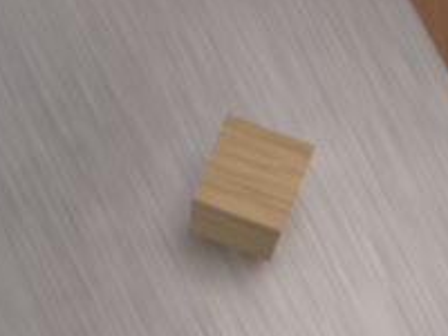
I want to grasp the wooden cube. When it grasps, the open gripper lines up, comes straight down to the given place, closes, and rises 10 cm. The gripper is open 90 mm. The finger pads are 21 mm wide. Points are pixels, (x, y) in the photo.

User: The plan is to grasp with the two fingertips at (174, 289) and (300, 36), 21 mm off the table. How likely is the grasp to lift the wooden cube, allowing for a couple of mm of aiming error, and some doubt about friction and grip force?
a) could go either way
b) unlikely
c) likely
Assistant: c
